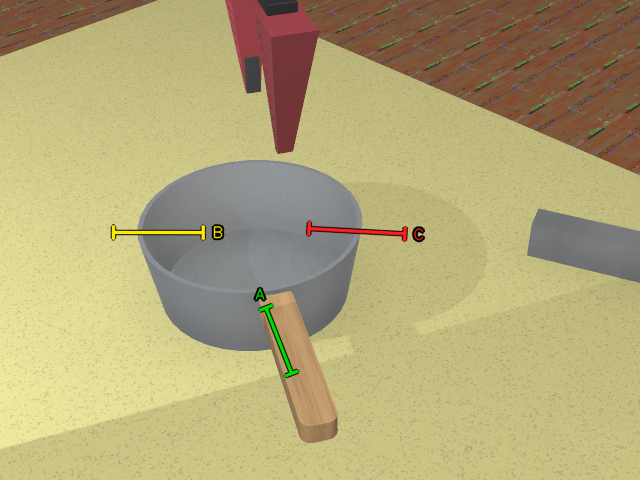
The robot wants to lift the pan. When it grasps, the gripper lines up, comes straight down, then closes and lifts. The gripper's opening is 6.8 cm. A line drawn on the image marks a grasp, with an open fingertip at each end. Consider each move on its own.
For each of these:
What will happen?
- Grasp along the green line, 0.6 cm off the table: A finger hits the pan on the way in.
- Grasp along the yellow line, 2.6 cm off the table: It swings in the fingers, since they grip too far from its center of mass.
